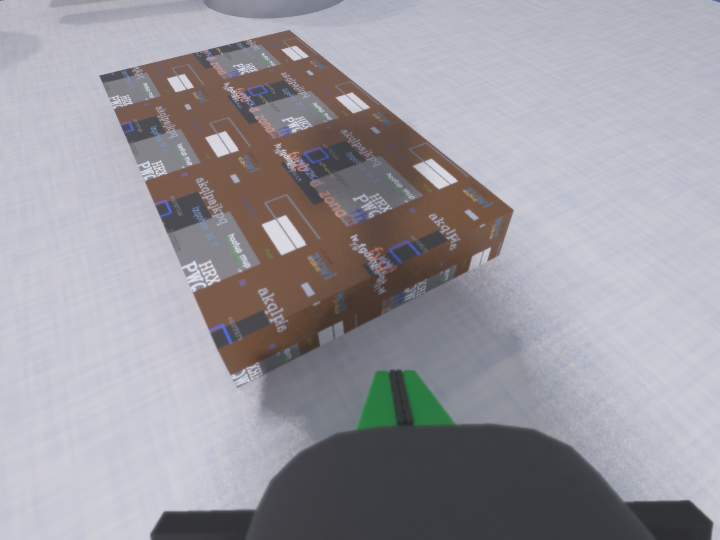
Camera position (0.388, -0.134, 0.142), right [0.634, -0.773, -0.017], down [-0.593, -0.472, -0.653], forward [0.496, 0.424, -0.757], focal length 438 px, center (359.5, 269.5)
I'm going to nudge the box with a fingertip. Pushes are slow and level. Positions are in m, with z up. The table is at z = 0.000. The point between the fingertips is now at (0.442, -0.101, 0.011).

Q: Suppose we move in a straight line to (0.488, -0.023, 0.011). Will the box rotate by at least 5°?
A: No

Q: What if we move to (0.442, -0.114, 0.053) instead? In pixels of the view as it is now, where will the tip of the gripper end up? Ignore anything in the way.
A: (447, 340)

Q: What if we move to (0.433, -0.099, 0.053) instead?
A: (373, 332)

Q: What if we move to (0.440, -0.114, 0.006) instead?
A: (423, 423)

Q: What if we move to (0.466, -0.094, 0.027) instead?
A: (423, 299)

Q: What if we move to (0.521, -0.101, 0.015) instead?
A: (511, 242)
